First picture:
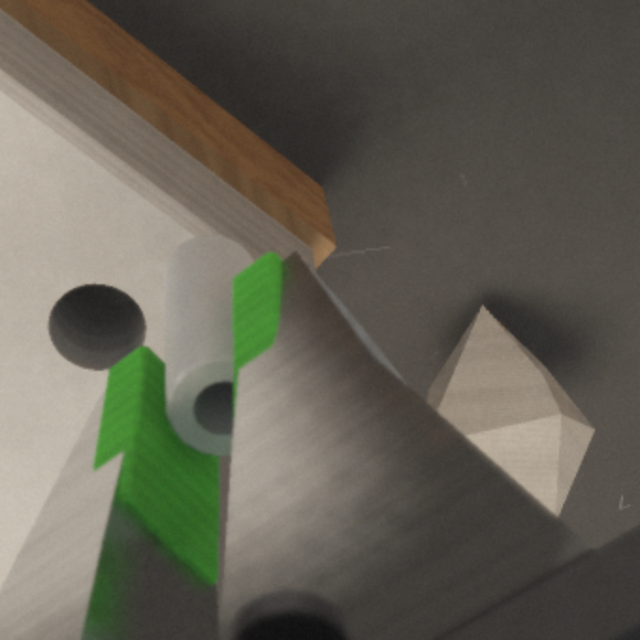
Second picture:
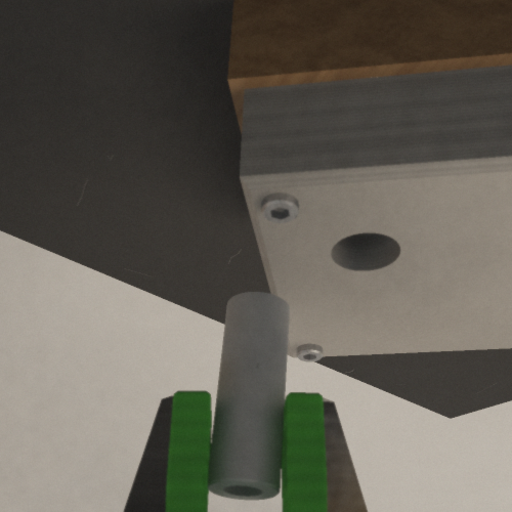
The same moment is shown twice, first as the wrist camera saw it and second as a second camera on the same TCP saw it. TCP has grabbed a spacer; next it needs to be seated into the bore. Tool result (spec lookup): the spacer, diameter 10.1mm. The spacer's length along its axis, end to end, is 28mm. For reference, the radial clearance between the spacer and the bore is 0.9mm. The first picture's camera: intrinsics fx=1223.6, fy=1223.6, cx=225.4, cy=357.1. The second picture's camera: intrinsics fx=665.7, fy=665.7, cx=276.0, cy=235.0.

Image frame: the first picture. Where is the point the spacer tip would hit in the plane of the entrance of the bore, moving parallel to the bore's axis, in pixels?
(209, 236)
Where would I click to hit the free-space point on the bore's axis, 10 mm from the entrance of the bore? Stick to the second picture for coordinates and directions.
(369, 304)
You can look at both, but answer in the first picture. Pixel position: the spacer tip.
(209, 278)
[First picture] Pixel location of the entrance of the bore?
(97, 328)
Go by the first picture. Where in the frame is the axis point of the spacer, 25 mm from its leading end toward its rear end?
(222, 389)
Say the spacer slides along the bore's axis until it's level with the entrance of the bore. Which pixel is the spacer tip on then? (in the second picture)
(260, 249)
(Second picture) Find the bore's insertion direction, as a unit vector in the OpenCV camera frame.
[0.01, -0.82, 0.57]
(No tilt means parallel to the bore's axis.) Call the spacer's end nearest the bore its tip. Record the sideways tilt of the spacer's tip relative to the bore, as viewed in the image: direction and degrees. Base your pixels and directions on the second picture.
Right, 3°
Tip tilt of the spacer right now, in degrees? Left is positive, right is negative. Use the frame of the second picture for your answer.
-3°
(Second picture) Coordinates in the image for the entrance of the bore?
(365, 252)
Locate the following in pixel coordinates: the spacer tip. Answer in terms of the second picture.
(258, 307)
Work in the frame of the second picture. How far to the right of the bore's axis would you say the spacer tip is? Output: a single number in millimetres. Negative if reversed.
-18.0
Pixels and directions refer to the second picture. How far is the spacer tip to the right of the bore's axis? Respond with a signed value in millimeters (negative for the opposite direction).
-18.0
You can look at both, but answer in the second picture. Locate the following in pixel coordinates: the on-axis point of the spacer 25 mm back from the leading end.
(245, 465)
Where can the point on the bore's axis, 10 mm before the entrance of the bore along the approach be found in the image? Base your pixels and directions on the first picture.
(90, 368)
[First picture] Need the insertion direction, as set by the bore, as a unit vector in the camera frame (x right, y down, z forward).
[-0.02, -0.48, 0.87]
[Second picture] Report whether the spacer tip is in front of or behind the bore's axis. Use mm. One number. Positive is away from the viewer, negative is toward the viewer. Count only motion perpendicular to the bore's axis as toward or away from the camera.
-1.8
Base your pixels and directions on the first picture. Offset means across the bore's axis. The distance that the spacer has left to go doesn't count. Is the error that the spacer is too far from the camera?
No
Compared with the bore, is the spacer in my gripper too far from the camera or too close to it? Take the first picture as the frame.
It's too close to the camera.
